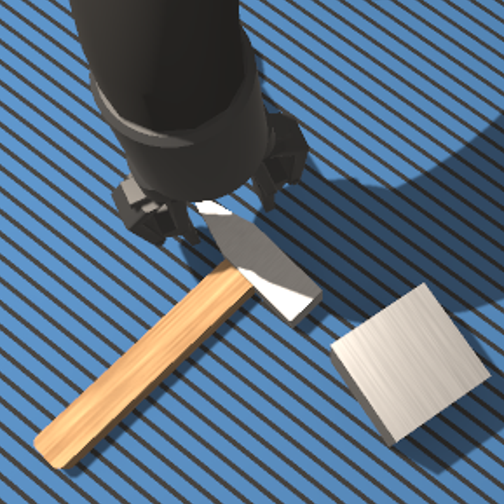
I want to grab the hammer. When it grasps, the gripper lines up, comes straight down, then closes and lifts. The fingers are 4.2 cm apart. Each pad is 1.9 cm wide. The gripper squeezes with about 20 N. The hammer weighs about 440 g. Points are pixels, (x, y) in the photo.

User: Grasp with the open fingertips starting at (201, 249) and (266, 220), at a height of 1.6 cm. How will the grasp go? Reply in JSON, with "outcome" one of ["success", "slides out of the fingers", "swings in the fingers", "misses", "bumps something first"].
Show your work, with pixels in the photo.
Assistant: Way in: clear.
The fingers overlap it by 1.0 cm from their tips.
Width at the pads: 2.6 cm
Once gripped, the pads press on it about 10° from head-on.
Weight: about 440 g
Center of mass: (249, 272), 2.4 cm horizontally from the middle of where it's gripped
The pads can hold that.
Answer: {"outcome": "success"}
